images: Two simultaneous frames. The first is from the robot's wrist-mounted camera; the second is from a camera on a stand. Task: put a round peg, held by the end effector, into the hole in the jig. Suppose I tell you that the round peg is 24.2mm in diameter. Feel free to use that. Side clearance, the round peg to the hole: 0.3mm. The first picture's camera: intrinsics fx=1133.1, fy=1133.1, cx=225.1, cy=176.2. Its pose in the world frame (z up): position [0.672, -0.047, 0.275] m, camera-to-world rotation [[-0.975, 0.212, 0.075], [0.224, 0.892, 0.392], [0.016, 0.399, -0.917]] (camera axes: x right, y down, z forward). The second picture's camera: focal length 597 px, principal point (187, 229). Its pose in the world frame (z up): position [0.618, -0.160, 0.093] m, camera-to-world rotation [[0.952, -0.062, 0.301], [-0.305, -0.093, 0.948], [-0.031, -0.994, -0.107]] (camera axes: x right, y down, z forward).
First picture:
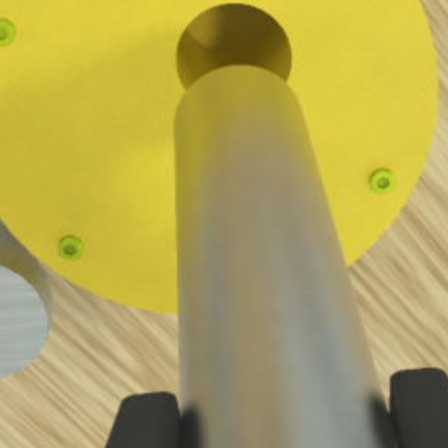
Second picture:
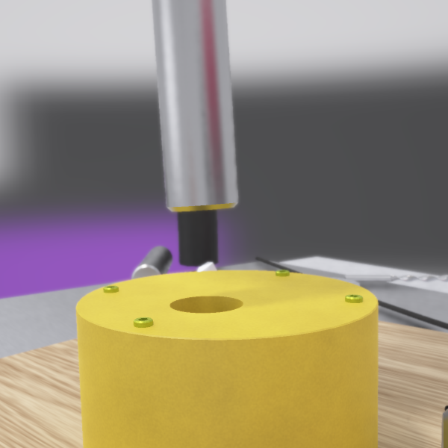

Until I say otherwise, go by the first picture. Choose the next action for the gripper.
Swing the round peg's back end 3° to the near side, pivoting on its tip. Shift the round peg 2.2 mm to the near side. Then push it straight in.
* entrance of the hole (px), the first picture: (233, 59)
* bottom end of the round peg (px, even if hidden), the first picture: (238, 123)
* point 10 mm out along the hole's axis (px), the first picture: (235, 74)
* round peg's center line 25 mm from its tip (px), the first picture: (247, 182)
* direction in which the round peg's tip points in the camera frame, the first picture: [-0.05, -0.44, 0.90]
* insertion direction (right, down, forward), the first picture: [-0.02, -0.40, 0.92]
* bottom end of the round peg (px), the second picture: (202, 209)
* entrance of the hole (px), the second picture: (206, 304)
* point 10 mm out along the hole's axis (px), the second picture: (205, 274)
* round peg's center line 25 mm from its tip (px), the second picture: (197, 133)
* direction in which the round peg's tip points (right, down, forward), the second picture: [0.07, 1.00, 0.06]
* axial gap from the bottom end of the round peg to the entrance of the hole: 31.7 mm
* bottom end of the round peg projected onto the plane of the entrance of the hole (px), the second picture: (205, 302)
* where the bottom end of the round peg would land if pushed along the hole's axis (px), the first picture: (234, 69)
